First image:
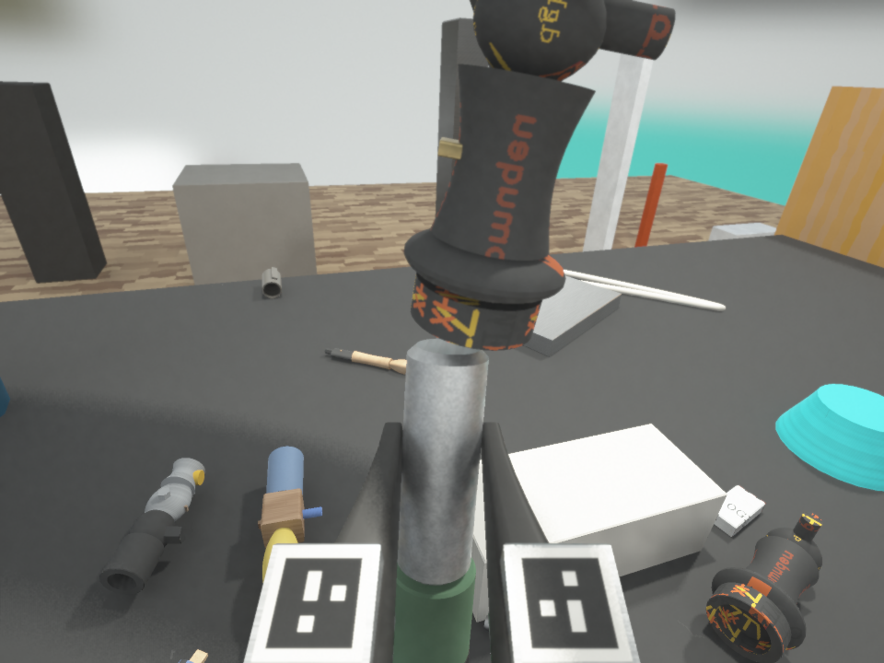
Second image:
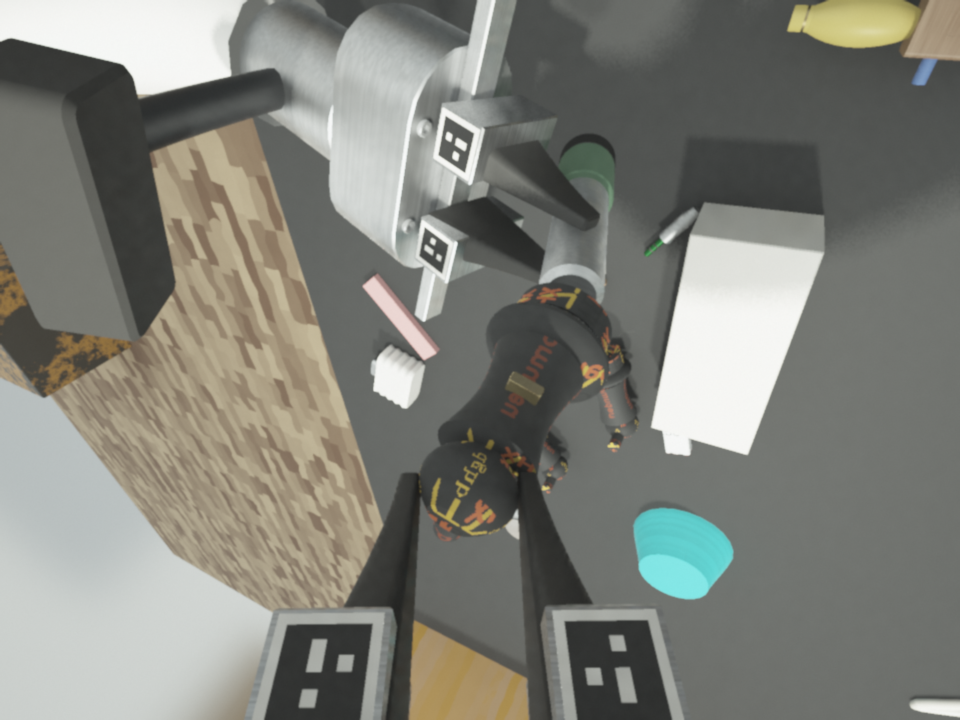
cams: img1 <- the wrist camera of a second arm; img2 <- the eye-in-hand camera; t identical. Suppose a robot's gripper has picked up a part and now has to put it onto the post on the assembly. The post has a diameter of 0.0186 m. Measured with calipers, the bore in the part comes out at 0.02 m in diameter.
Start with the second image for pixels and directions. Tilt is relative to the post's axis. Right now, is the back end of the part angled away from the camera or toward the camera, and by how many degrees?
Away from the camera, 2.8 degrees
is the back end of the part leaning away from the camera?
yes
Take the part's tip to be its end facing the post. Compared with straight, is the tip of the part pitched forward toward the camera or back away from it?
The tip is pitched forward toward the camera.
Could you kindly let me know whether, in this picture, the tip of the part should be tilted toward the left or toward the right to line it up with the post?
The tip should be tilted toward the left.
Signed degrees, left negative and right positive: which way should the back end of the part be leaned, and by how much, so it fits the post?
+15.7°
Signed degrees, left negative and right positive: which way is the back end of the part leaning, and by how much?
-15.7°
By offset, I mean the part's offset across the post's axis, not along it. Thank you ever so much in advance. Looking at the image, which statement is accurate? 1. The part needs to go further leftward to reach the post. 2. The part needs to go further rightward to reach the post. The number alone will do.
2
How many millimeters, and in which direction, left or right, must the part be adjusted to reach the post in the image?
0.8 mm, right
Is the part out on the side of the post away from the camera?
Yes
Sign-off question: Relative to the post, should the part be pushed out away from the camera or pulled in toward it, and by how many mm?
In toward the camera, 4.7 mm
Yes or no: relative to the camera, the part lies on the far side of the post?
Yes
